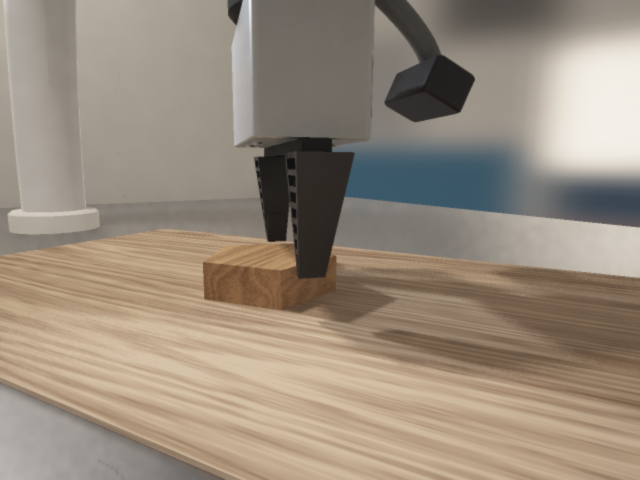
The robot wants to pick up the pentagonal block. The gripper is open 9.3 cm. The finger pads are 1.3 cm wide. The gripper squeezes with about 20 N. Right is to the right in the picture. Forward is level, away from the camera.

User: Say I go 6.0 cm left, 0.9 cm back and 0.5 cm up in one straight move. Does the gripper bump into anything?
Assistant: No
